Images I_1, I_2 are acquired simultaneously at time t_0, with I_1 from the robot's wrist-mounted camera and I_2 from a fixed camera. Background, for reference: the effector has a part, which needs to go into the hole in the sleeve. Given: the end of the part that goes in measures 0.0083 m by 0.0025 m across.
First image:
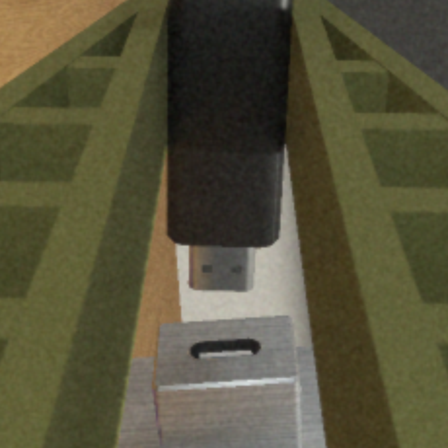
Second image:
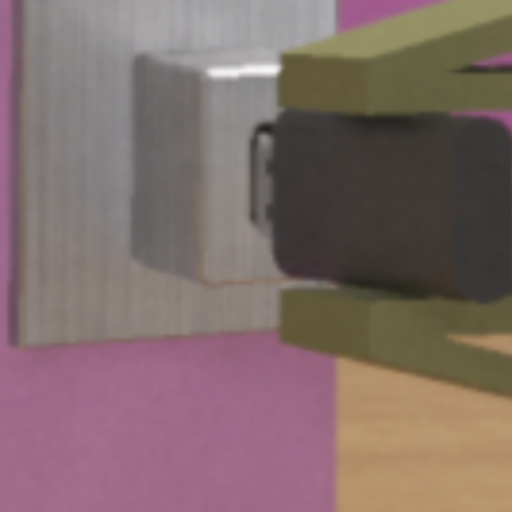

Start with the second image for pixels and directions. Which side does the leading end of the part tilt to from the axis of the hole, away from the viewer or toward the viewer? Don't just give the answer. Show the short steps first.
Leading end at (269, 188)
30 mm back along its center line: (399, 201)
If it were straight, that would be at (431, 237)
The difference has a component of 40.2 px toward the viewer
At about 11.49 px/mm, that's 40.2 / 11.49 = 3.5 mm
Its back end leans asin(3.5 / 30) = 7° that way, so its leading end points away from the viewer
Final answer: away

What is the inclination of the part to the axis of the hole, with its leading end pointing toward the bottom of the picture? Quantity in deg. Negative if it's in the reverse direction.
4

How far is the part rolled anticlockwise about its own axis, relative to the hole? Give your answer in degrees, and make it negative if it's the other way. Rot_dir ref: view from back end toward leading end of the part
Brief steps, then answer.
Across its leading end, its midline runs from (269, 138) to (269, 239)
Matched to the hole, that would run from (268, 138) to (270, 239)
So it's rolled about 1° clockwise
Final answer: -1

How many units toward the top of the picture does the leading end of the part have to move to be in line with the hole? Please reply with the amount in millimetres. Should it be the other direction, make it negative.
1.0

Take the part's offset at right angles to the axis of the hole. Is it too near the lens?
Yes

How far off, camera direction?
3.0 mm too close to the camera.

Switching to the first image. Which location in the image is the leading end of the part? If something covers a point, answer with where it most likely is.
(221, 286)

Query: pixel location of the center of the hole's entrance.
(225, 348)

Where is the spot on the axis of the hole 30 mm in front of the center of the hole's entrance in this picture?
(207, 136)

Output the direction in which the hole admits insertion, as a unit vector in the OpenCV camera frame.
[0.06, 0.92, 0.40]

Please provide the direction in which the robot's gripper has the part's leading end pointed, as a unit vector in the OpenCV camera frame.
[-0.04, 0.95, 0.31]

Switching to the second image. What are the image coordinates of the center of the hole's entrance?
(267, 175)

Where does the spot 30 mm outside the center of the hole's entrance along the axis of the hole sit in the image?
(427, 223)

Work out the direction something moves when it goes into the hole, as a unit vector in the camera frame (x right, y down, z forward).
[-0.44, 0.01, 0.90]

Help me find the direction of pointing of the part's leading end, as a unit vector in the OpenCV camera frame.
[-0.35, 0.11, 0.93]

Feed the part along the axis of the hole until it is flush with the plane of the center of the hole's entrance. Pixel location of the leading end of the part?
(233, 177)

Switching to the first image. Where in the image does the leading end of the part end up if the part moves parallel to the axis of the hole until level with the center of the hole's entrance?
(224, 332)

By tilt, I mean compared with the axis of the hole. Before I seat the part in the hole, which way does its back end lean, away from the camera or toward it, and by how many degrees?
Away from the camera, by 5 degrees.

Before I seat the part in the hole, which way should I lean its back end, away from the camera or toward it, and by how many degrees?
Toward the camera, by 5 degrees.

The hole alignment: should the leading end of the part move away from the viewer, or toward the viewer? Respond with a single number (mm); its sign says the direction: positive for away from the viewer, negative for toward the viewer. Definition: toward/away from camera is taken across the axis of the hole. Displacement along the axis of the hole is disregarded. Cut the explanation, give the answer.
-3.1

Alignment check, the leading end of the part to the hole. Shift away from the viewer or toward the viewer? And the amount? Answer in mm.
3.1 mm toward
